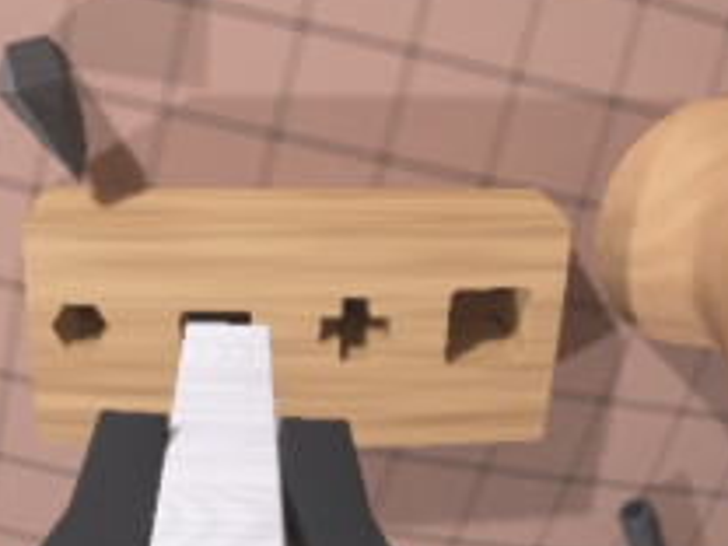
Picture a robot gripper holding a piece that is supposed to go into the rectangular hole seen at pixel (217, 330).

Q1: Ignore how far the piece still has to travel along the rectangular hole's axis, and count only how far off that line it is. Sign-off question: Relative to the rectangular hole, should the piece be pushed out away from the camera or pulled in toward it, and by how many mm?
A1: Out away from the camera, 19.2 mm
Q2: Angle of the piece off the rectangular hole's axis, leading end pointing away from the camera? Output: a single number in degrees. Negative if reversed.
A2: 5.1
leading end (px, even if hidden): (227, 343)
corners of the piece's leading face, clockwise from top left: (190, 325), (266, 327), (264, 360), (189, 358)
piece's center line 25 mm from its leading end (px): (225, 402)
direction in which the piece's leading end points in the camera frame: [0.03, -0.14, 0.99]
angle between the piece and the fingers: 23.4°
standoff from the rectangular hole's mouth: 44.1 mm
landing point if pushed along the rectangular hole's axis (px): (230, 253)
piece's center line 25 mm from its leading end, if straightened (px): (225, 414)
